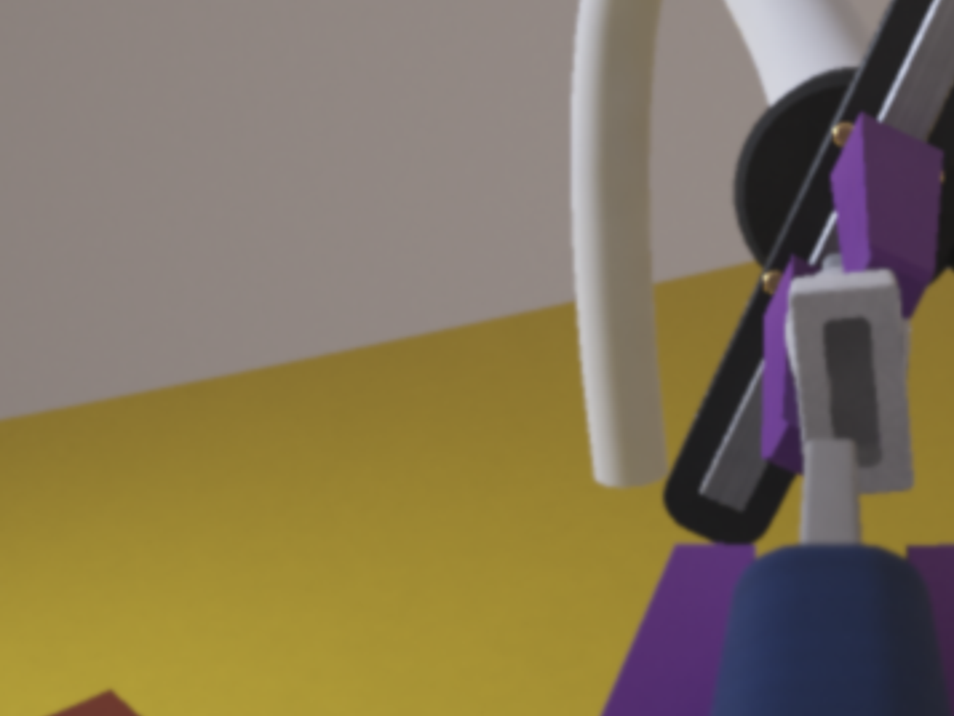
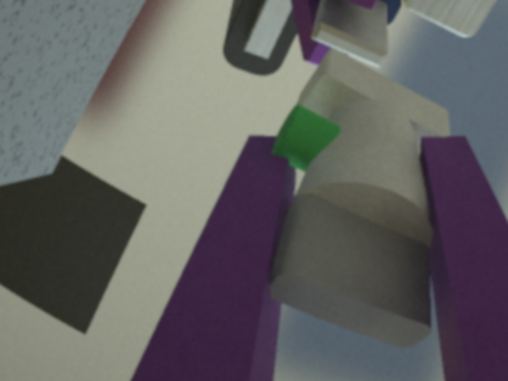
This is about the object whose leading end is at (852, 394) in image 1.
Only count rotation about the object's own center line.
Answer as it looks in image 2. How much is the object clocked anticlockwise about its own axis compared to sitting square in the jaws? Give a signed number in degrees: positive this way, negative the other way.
-30
